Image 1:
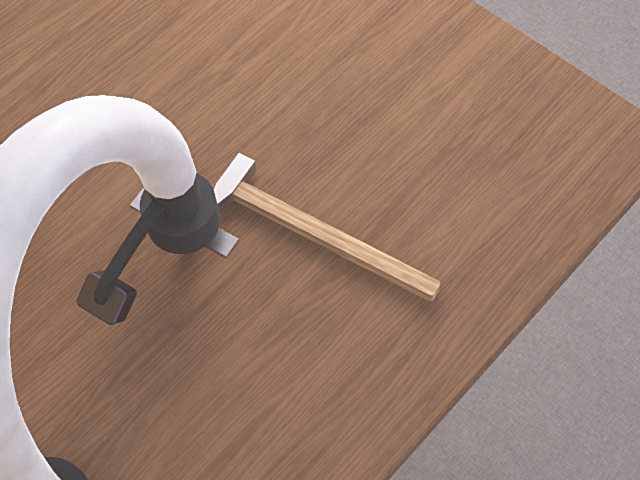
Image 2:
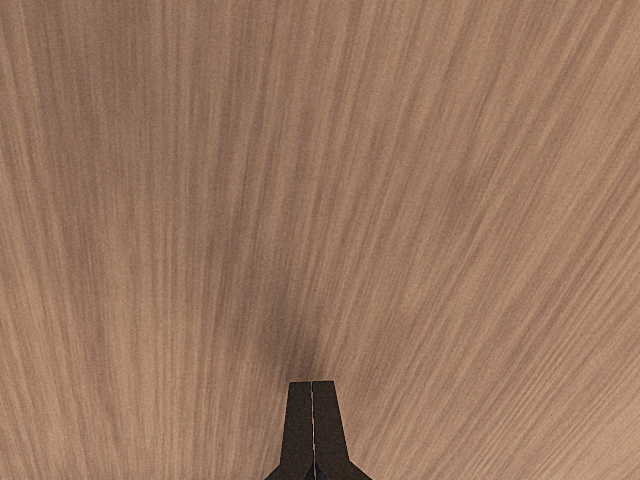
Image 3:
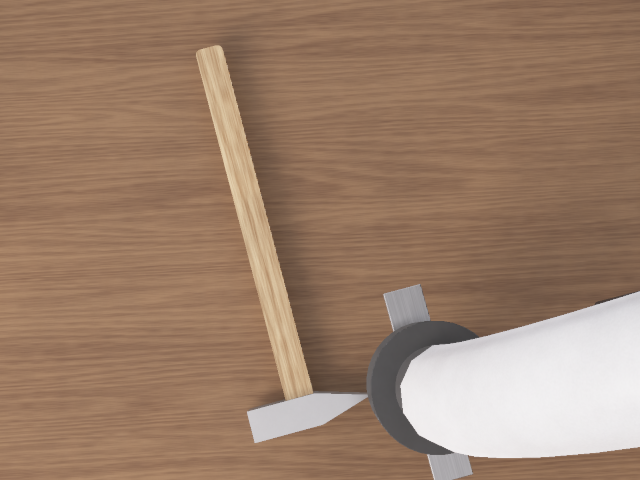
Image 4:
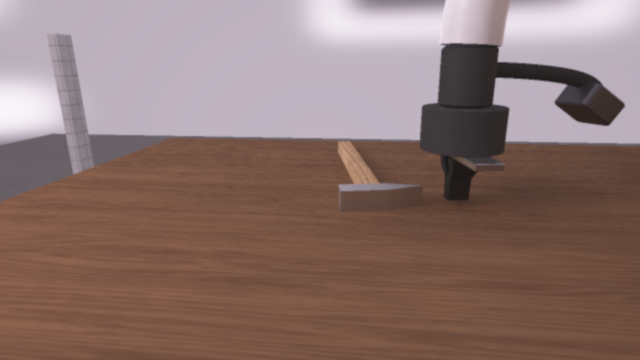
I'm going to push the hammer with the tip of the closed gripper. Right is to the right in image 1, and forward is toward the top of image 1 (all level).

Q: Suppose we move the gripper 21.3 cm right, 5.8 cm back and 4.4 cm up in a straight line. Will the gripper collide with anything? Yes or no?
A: No
